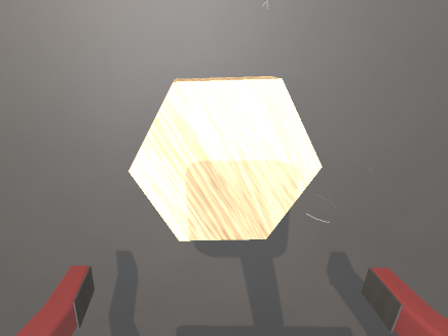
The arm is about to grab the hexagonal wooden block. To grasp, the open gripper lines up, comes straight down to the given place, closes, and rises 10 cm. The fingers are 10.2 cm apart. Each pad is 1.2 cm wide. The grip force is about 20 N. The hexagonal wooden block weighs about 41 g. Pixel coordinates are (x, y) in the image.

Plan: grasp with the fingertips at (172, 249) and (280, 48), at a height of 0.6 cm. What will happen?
It's held firmly, and lifts cleanly.
